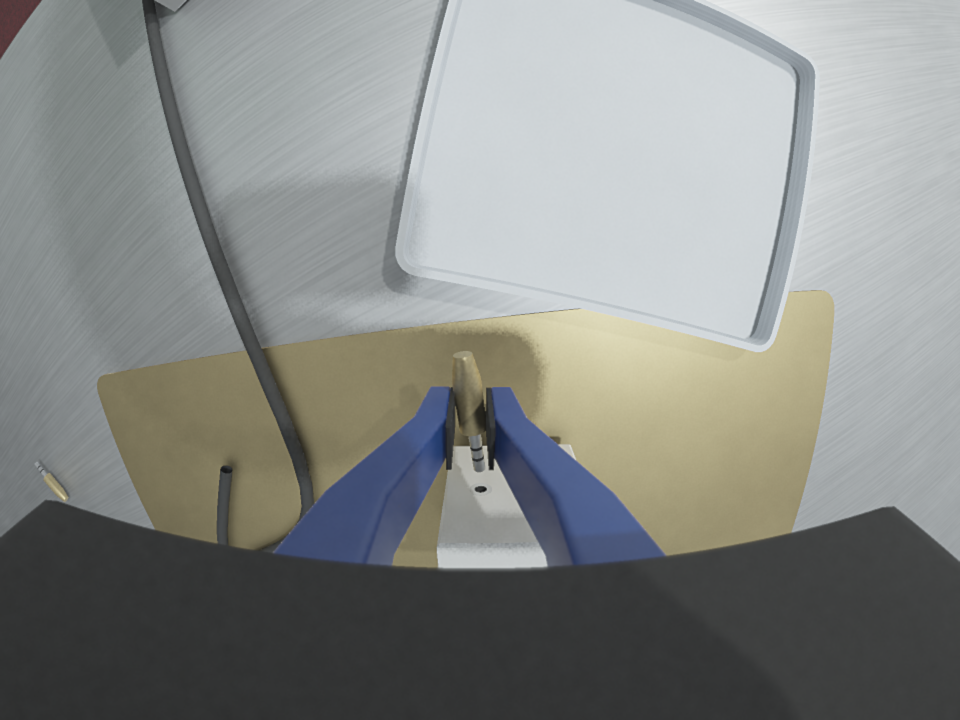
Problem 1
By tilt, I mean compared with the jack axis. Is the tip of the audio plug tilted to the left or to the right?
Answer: The tip is tilted to the right.
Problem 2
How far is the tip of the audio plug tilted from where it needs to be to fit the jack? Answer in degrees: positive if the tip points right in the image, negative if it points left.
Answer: +6°
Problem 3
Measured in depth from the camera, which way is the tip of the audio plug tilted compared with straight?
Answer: Away from the camera
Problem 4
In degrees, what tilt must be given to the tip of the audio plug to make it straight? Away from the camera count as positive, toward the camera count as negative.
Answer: -4°
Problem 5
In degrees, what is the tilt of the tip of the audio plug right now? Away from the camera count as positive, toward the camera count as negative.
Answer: +4°
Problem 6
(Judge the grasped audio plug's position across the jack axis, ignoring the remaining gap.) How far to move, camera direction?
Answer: 2.6 mm away from the camera.
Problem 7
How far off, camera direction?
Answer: 2.6 mm too close to the camera.
